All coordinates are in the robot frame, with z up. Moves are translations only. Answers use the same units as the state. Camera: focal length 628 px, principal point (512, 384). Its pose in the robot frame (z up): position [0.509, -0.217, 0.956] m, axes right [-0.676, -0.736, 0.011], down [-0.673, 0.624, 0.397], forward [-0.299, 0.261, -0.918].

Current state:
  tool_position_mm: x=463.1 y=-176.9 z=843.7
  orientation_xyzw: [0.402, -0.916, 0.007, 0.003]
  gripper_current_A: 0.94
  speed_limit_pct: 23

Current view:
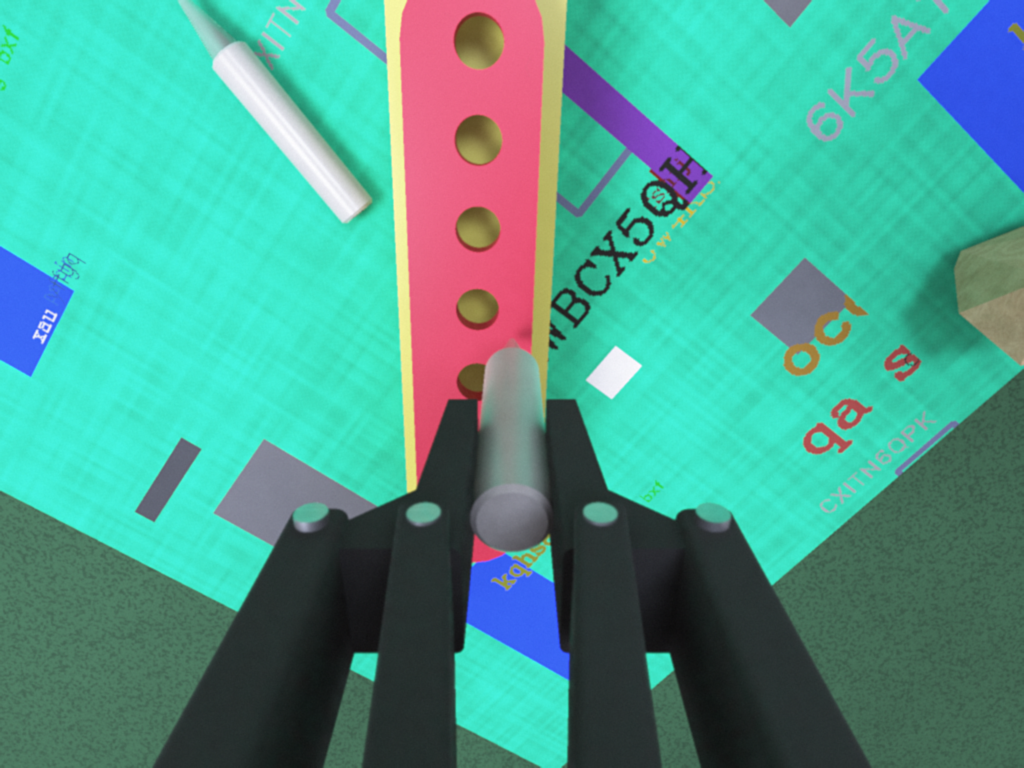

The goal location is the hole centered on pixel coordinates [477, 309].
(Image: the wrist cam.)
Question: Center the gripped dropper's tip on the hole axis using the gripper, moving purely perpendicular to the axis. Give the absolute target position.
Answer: x=475.6 y=-175.1 z=843.7

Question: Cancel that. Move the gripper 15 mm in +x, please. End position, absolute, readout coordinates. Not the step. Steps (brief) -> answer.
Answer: Now at x=463.1 y=-176.9 z=843.7
Move by x=15.0 y=0.0 z=0.0
x: 463.1 + 15.0 = 478.1
y: -176.9 + 0.0 = -176.9
z: 843.7 + 0.0 = 843.7
=> x=478.1 y=-176.9 z=843.7

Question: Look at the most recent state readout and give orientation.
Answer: [0.402, -0.916, 0.007, 0.003]
